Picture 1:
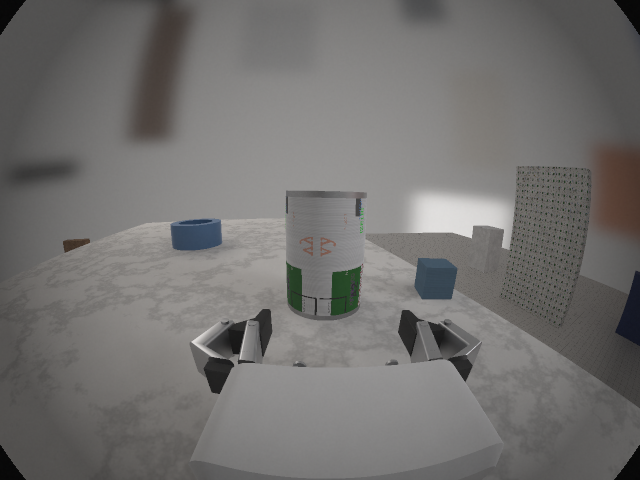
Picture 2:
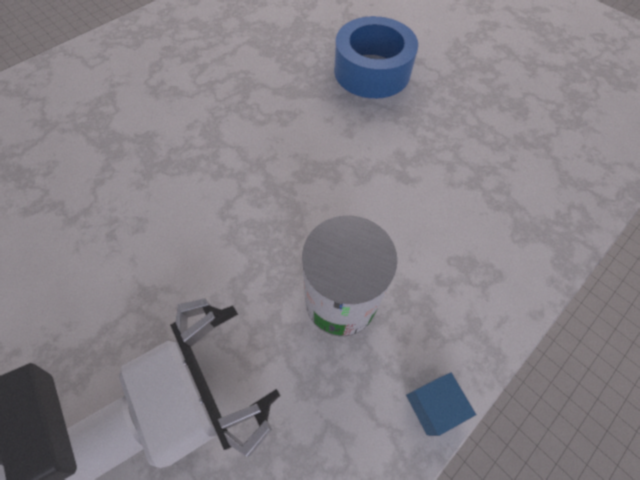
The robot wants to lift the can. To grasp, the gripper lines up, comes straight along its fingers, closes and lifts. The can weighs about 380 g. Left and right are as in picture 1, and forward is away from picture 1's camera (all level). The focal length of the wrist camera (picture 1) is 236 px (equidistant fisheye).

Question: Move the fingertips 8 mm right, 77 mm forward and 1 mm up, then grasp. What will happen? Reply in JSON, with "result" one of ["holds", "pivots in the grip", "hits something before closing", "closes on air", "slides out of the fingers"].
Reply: {"result": "hits something before closing"}

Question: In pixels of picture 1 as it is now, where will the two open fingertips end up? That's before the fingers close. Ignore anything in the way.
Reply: (296, 274) and (382, 275)

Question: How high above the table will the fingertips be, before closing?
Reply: 36 mm

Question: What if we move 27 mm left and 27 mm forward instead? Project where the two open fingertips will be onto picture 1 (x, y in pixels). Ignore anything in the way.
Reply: (242, 298) and (352, 302)

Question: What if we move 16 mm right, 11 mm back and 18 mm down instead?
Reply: (296, 357) and (423, 352)

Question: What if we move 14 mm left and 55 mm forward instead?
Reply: (266, 284) and (362, 287)

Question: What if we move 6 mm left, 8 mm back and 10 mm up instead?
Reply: (257, 312) and (396, 314)

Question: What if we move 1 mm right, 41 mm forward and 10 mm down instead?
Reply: (283, 304) and (383, 305)

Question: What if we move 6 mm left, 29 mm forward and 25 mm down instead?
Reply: (273, 328) and (376, 330)

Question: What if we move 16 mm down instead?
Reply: (273, 342) and (396, 342)

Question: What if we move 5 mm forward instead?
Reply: (272, 317) and (397, 317)
